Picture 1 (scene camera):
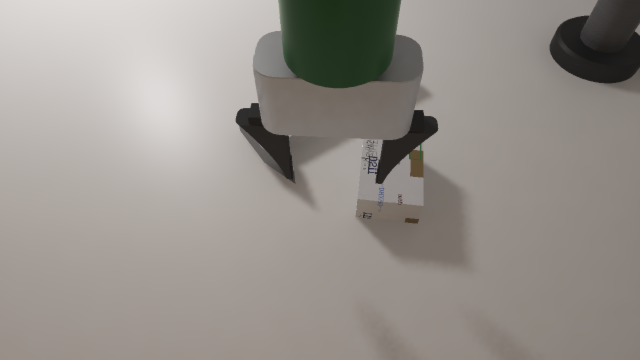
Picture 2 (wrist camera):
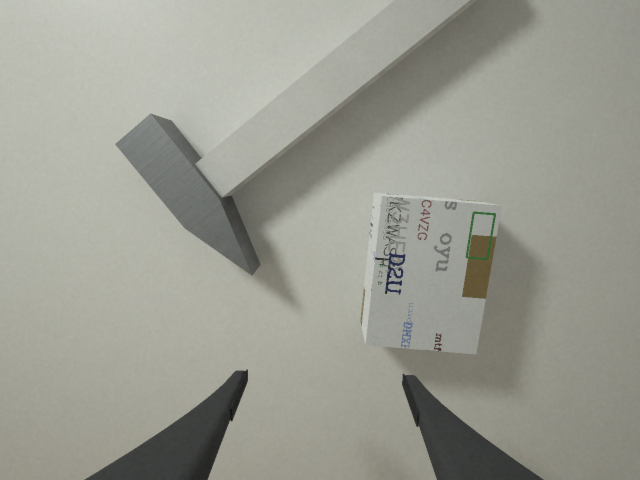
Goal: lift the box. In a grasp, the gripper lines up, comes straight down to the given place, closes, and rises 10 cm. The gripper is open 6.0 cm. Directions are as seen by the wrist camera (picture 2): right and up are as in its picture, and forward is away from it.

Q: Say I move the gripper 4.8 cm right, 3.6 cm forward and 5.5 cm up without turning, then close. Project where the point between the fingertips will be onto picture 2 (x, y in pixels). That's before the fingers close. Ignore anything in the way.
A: (420, 237)

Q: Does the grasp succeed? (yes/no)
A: yes
